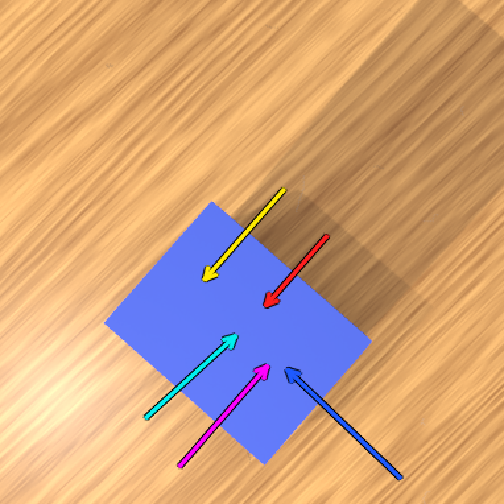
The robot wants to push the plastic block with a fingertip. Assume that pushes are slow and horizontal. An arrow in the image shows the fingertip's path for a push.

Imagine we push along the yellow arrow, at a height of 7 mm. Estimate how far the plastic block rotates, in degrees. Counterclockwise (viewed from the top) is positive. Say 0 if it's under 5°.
31
